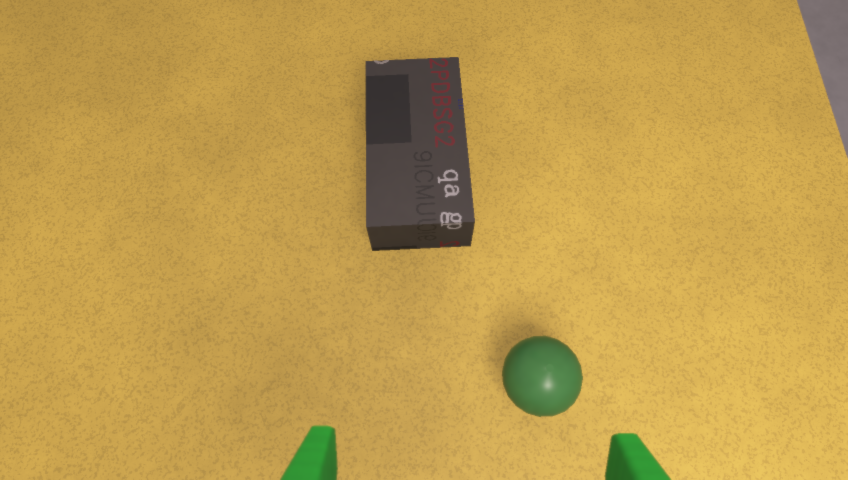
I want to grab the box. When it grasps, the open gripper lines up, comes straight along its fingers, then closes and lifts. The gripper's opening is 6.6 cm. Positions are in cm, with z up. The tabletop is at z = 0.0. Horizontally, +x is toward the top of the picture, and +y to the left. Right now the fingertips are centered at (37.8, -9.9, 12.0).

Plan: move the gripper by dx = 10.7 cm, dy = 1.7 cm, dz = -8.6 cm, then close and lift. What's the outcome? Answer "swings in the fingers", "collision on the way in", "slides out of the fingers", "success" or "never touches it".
never touches it
